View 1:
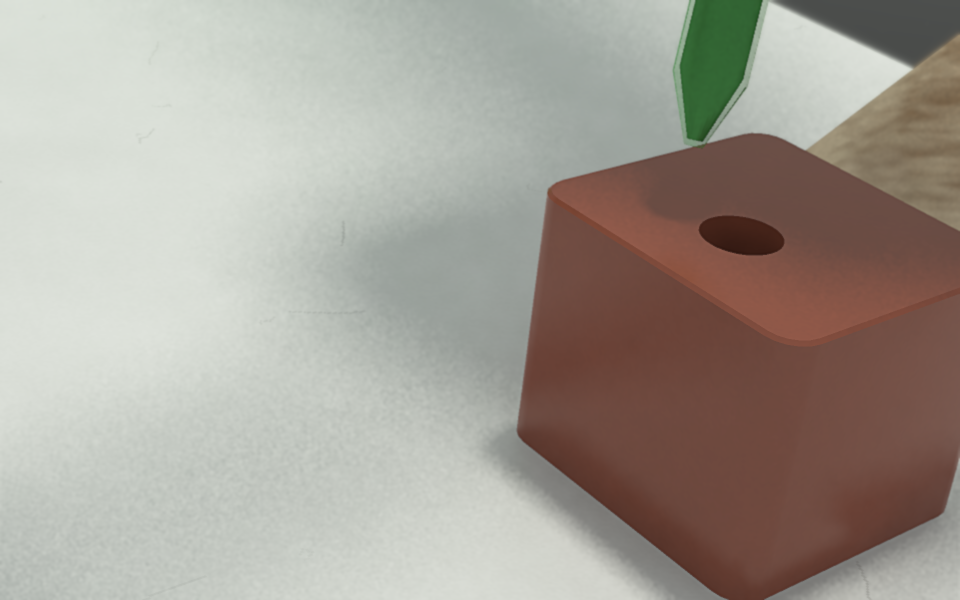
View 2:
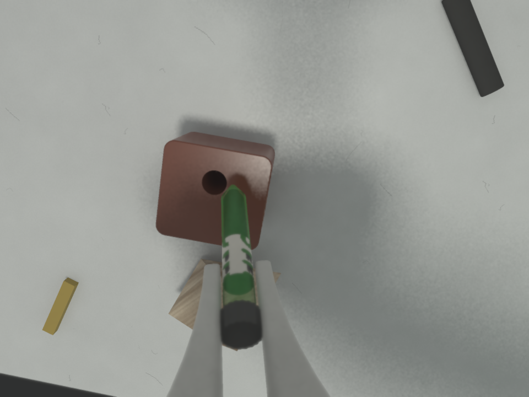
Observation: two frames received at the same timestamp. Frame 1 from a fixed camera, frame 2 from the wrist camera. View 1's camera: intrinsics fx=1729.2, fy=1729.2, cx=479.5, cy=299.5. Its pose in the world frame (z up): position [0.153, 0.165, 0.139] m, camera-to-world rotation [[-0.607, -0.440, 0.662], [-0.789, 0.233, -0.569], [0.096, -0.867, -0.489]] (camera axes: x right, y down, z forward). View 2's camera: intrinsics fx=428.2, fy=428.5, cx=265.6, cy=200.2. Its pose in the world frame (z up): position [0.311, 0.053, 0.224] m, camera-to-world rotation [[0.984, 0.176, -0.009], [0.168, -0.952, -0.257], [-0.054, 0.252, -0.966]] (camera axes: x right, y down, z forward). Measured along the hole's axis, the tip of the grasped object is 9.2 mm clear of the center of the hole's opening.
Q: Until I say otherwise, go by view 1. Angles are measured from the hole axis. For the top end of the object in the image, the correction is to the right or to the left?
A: left

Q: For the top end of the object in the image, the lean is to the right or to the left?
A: right

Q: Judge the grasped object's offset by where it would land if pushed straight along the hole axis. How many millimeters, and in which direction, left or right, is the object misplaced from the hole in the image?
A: 8.2 mm, left

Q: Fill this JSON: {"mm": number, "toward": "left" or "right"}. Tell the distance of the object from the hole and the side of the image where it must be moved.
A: {"mm": 8.2, "toward": "right"}

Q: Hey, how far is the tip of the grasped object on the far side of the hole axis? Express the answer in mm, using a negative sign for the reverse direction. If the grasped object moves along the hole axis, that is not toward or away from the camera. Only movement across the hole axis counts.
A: 4.8

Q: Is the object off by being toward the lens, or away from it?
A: Away from the lens, 4.8 mm.

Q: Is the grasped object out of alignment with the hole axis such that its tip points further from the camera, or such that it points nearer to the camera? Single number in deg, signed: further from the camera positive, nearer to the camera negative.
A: -22

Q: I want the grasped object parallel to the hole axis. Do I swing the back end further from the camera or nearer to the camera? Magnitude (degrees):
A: 22° nearer
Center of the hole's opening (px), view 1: [741, 235]
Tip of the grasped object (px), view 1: [693, 146]
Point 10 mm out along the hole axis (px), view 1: [754, 165]
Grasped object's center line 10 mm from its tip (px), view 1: [711, 71]
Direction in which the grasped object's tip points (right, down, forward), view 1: [-0.22, 0.97, 0.13]
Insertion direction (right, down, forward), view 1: [-0.10, 0.87, 0.49]
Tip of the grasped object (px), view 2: [232, 187]
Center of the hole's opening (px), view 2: [214, 182]
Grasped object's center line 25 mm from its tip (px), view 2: [235, 223]
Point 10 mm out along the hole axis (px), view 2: [210, 187]
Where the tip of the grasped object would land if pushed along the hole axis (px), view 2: [235, 182]
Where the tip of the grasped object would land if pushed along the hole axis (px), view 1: [682, 208]
